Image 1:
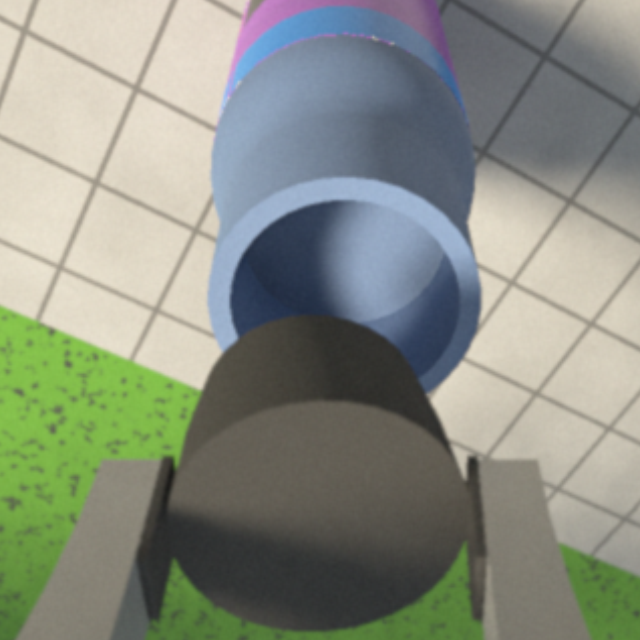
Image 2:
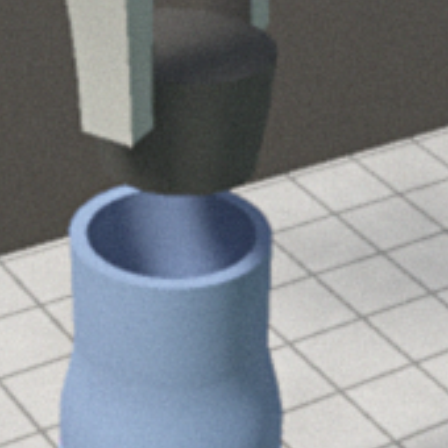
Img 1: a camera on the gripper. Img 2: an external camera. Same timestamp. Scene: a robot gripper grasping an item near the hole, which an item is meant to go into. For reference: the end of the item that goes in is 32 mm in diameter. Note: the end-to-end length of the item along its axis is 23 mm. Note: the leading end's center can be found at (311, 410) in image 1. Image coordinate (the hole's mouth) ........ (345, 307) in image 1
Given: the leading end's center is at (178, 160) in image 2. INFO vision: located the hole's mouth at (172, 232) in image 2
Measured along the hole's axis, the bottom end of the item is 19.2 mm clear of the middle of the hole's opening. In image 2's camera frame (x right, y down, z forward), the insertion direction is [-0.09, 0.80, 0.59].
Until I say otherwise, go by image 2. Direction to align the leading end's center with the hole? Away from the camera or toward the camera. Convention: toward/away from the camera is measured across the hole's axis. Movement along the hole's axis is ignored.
away

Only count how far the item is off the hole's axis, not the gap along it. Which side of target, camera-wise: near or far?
Near.
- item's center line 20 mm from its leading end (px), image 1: (319, 511)

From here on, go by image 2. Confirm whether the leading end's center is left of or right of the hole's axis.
right
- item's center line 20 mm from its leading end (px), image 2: (181, 58)
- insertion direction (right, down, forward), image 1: [-0.04, -0.62, 0.79]
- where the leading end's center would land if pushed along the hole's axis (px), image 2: (178, 248)
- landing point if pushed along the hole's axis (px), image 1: (314, 332)
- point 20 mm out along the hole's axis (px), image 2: (172, 140)

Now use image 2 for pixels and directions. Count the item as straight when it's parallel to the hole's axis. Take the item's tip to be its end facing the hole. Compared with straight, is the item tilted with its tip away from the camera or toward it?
It's tilted with its tip toward the camera.
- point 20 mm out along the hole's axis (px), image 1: (346, 388)

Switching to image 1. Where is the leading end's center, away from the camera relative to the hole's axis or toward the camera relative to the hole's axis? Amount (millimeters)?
away, 4.2 mm

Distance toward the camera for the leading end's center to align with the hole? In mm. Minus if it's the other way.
+4.2
